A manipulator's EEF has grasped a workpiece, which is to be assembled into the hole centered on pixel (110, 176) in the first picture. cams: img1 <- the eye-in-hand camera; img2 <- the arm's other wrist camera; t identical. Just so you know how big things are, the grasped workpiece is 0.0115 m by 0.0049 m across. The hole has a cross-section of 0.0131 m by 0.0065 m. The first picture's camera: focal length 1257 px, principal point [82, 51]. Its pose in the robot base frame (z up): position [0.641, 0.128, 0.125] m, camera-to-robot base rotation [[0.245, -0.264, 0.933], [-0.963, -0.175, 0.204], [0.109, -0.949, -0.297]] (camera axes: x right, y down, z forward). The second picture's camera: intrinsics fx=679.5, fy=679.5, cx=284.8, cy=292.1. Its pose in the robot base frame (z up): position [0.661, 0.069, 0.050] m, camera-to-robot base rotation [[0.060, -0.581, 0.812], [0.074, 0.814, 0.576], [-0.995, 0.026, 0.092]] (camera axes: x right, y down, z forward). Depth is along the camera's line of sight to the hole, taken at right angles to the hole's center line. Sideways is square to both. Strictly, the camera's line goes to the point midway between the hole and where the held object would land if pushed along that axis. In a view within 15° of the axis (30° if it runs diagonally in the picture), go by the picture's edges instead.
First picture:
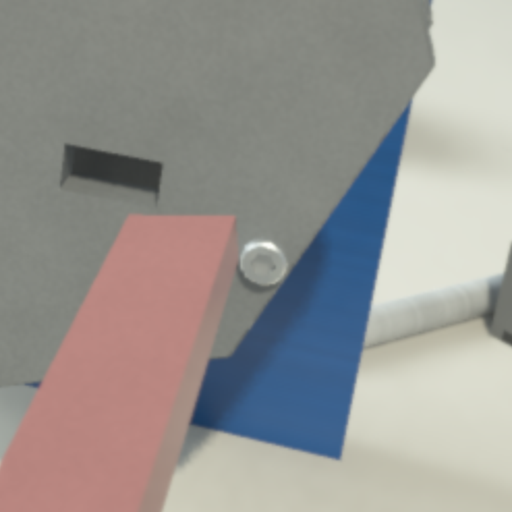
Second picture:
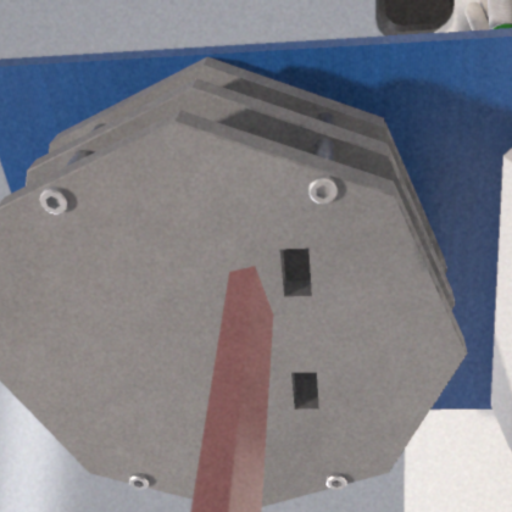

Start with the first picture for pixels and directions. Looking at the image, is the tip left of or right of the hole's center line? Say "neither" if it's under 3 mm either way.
right

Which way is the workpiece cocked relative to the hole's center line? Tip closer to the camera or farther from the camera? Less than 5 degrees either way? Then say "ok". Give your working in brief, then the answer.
If it were straight, the workpiece would be seen about 26° from end-on
It's seen about 28° from end-on
Its rear end leans 28 - 26 = 2° farther from the camera, so its tip points closer to the camera
Final answer: ok

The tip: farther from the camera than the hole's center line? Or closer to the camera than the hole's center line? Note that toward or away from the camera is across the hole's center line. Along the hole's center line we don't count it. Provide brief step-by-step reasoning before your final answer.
The first picture: tip at [184, 234], hole at [110, 176]
The second picture: tip at [252, 292], hole at [296, 273]
Let g be the gap along the axis, d the offset away from the first picture's camera, and s the offset to the right in the first picture
s ≈ 10.7 mm
In the first picture it looks 1.1 mm out along the axis: 0.42 g + 0.9 d - 0.07 s = 1.1
In the second picture it looks 4.2 mm out along the axis: 0.56 g + 0.16 d - 0.81 s = 4.2
Solving: g = 25.8 mm, d = -10.0 mm
Final answer: closer

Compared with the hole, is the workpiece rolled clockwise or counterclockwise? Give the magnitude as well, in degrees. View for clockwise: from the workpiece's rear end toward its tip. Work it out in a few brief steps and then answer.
Across its tip, its midline runs from [135, 234] to [233, 235]
Matched to the hole, that would run from [135, 224] to [233, 245]
So it's rolled about 12° counterclockwise
Final answer: 12 degrees counterclockwise

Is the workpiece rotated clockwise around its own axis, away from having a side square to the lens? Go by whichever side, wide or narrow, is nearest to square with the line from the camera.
no
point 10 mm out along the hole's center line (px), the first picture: [92, 205]
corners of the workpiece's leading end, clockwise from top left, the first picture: [133, 216], [232, 217], [235, 253], [137, 251]
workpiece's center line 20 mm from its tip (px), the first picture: [145, 329]
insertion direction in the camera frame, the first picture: [0.25, -0.26, 0.93]
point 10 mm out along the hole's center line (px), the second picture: [294, 298]
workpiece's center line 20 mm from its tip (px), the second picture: [244, 363]
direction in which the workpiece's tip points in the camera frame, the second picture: [0.02, -0.58, 0.81]
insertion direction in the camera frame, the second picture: [0.06, -0.58, 0.81]
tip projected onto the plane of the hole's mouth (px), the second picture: [263, 222]
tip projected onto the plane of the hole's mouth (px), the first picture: [219, 152]

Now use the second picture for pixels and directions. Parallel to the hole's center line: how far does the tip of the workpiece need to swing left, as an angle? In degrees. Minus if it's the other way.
-2
